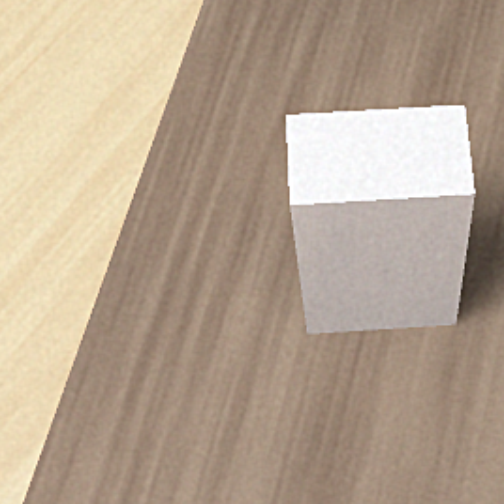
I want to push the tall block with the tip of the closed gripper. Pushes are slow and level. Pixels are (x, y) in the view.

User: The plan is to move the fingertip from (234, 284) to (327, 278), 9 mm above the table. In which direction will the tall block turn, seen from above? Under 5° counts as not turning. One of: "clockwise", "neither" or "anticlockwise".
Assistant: neither
